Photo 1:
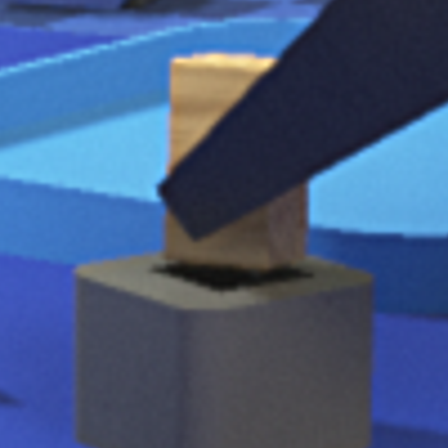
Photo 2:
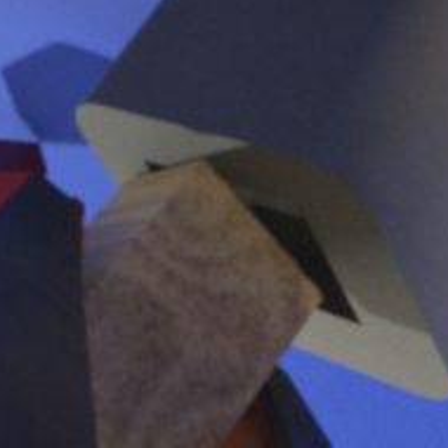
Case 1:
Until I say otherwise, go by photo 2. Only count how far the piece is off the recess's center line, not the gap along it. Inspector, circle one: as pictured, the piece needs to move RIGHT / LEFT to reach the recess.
Right
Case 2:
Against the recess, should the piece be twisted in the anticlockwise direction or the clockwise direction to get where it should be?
clockwise
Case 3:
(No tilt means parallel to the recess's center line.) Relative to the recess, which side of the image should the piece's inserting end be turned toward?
Left
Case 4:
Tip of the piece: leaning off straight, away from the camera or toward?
Away
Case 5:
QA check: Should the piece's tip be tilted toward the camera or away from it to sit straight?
The tip should be tilted 1.9° toward the camera.
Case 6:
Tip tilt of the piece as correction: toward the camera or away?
As correction, the tip should be tilted 1.9° toward the camera.
